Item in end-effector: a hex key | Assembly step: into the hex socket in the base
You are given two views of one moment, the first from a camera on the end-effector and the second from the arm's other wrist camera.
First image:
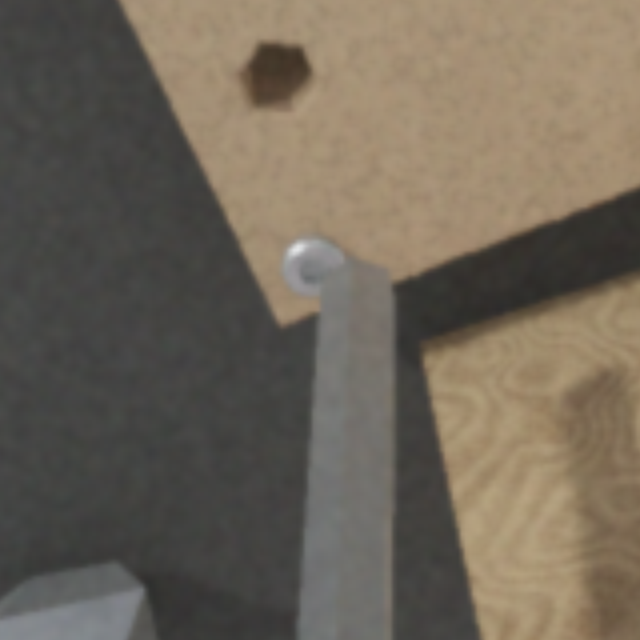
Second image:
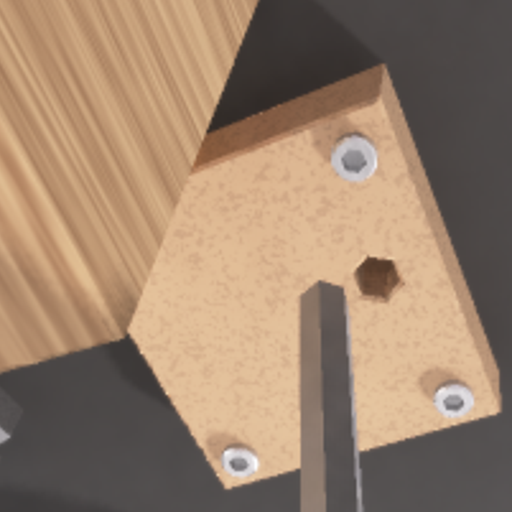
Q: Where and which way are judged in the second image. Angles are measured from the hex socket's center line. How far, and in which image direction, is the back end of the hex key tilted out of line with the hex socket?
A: 6° to the right
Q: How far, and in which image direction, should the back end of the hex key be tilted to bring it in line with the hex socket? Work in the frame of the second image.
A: 6° to the left
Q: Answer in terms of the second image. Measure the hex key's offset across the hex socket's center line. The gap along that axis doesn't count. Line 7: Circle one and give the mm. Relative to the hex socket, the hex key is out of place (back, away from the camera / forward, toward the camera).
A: Forward, toward the camera, 7.5 mm
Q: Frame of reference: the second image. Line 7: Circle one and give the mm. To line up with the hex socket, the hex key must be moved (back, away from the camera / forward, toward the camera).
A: Back, away from the camera, 7.5 mm
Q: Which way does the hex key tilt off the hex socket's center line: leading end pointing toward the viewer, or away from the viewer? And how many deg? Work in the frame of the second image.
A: 1° away
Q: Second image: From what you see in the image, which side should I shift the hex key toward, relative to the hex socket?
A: The right
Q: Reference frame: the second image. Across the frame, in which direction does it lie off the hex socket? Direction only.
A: left
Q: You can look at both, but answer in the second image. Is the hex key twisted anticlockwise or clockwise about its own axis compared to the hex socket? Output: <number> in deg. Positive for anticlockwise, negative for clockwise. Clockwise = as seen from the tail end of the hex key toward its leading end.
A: -11
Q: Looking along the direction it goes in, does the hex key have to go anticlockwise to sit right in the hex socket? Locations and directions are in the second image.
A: Yes
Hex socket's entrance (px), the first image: [279, 81]
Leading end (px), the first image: [358, 287]
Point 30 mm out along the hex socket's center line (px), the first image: [302, 265]
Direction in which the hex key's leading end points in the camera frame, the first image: [0.03, -0.71, 0.71]
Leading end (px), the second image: [324, 301]
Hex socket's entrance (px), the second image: [376, 279]
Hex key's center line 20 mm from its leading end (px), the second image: [327, 401]
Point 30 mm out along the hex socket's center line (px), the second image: [361, 411]
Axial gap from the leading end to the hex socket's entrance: 19.7 mm
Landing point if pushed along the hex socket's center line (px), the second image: [337, 221]
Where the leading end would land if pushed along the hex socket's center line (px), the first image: [338, 169]
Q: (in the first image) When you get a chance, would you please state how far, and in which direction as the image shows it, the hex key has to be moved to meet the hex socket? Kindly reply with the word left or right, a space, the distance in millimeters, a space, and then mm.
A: left 4.0 mm
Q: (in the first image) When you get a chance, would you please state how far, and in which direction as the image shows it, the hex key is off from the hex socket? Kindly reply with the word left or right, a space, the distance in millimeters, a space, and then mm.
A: right 4.0 mm
